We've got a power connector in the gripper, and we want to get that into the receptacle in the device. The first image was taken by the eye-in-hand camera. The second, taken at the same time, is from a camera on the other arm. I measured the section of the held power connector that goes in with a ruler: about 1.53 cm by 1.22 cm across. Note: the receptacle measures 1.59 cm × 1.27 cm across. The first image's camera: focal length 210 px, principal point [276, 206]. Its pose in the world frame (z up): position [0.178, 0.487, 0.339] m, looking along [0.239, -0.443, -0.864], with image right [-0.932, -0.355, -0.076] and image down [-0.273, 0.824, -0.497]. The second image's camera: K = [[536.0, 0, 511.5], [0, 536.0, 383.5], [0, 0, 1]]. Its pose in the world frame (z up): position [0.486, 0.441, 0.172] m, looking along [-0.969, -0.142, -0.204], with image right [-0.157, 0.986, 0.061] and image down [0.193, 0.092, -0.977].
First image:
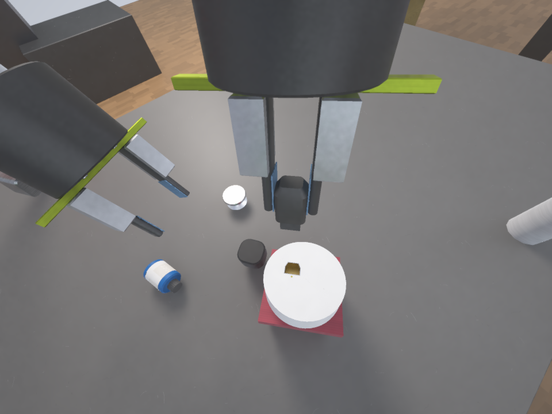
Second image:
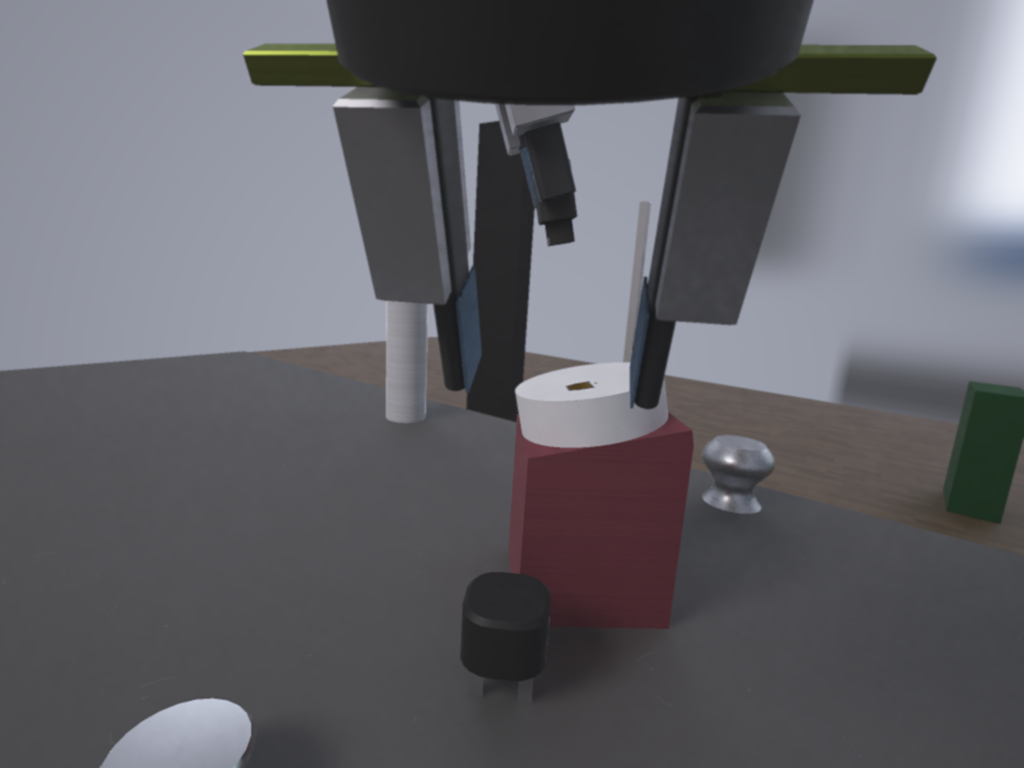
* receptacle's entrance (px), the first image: [292, 268]
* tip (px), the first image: [290, 224]
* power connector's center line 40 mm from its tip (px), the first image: [291, 186]
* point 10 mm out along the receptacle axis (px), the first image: [292, 264]
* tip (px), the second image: [560, 244]
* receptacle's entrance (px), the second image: [579, 386]
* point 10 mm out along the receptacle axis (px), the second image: [577, 368]
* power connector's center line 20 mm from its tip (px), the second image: [555, 203]
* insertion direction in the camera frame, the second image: [0.16, 0.96, 0.21]
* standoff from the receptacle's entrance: 76.1 mm
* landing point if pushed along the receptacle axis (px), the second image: [580, 387]
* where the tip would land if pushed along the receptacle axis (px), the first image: [290, 268]
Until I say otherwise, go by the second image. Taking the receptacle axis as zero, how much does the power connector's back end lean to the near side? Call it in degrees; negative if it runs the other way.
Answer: 0
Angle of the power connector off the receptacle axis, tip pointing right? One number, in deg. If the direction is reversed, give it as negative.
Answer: 0
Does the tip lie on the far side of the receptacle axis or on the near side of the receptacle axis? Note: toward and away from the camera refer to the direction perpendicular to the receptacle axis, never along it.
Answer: near side
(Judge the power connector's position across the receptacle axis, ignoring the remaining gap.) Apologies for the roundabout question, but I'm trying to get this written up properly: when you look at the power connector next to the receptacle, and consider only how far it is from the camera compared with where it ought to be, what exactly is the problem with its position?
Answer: It's too close to the camera
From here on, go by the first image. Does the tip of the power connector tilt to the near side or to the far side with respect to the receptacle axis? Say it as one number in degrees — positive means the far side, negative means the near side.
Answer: 0
